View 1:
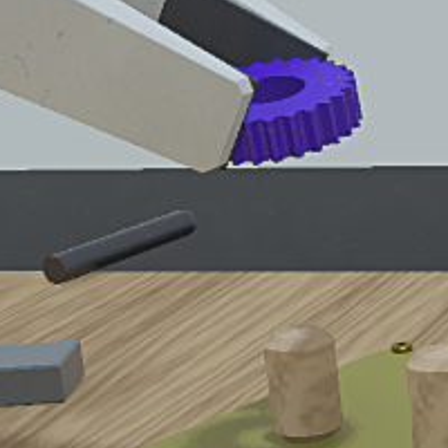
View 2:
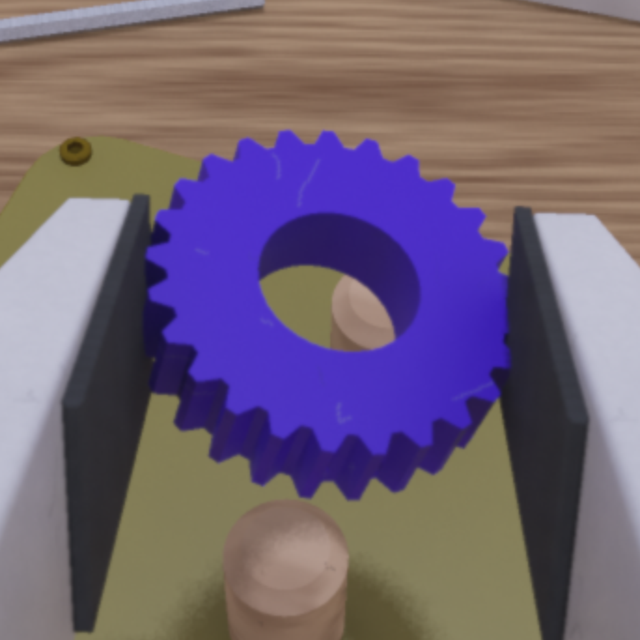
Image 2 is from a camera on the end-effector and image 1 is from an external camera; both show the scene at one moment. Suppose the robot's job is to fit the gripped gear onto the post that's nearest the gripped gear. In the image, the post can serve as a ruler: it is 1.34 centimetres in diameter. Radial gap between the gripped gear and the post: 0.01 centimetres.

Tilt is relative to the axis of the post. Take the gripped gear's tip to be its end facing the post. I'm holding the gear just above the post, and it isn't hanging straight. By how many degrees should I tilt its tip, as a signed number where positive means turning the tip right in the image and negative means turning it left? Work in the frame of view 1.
-5°
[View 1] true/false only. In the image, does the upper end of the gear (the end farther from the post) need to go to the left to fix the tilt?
false
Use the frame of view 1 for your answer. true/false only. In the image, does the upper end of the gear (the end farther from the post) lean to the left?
true
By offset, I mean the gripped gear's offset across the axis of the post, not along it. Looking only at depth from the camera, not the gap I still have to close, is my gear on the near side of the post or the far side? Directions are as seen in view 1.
It's on the near side.
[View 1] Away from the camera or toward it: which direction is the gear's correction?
Away from the camera.
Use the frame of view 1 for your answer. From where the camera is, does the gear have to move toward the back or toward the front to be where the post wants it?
back
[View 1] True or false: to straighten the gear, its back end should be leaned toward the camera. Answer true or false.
false
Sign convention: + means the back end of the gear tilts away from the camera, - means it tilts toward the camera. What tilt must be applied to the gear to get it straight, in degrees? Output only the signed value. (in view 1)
+11
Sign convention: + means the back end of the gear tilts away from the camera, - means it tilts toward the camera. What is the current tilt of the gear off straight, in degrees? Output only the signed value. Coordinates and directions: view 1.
-11
